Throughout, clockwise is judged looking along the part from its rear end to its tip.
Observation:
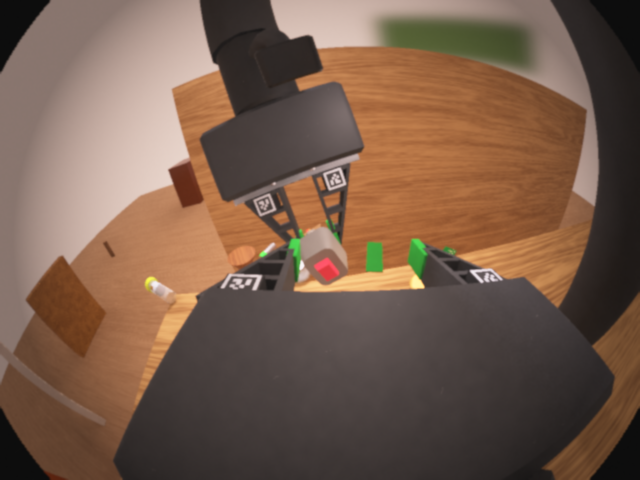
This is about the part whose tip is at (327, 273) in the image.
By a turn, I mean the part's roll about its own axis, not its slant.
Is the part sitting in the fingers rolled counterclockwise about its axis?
no
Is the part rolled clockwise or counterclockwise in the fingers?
clockwise
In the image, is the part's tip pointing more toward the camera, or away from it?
toward
